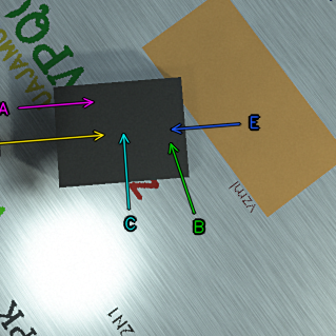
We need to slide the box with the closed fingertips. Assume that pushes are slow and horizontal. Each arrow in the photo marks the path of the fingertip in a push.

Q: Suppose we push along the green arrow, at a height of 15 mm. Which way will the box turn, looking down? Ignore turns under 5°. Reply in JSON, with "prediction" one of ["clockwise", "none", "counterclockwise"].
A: {"prediction": "counterclockwise"}

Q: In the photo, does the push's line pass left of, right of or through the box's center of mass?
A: Right of it

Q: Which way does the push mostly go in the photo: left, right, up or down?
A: up

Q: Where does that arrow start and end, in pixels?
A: From [194, 212] to [170, 144]
